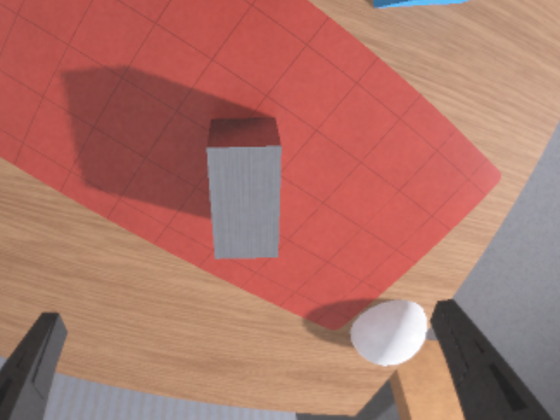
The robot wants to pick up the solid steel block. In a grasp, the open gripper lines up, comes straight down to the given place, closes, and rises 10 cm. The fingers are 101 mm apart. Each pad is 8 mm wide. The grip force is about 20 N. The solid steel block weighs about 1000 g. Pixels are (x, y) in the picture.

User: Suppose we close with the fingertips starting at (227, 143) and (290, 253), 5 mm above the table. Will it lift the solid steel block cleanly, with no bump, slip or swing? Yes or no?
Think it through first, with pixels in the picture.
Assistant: Way in: a finger hits the solid steel block at (219, 173).
Answer: No
